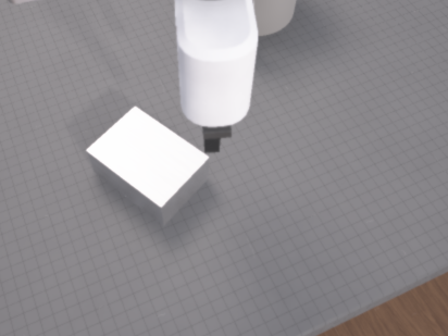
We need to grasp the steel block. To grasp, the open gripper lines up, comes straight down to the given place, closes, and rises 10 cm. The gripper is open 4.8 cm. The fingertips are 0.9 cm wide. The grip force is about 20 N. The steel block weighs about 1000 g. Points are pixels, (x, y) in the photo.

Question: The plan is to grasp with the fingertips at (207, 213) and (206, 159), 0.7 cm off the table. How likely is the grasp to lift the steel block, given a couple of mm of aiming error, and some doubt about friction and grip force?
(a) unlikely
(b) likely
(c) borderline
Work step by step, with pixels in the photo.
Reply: Way in: clear.
The fingers overlap it by 2.5 cm from their tips.
They meet a corner or a slope.
That's too steep for friction to hold.
Answer: a
